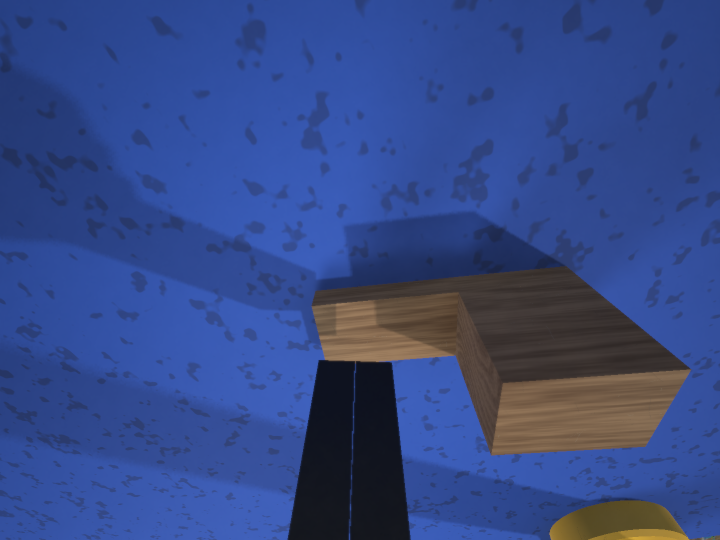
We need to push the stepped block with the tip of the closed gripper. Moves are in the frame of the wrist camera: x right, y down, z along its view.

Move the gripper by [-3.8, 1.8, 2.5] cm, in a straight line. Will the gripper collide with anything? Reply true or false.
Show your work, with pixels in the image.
Path of the gripper's tip: [354, 379] to [270, 398]
Height above the table: 3.6 cm to 2.3 cm
Nothing is in the way.
Answer: false

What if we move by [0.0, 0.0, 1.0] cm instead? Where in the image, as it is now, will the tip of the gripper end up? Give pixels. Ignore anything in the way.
[355, 370]

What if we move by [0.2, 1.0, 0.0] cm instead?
[360, 407]

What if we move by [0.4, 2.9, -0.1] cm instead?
[365, 461]

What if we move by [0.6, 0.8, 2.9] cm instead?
[368, 373]
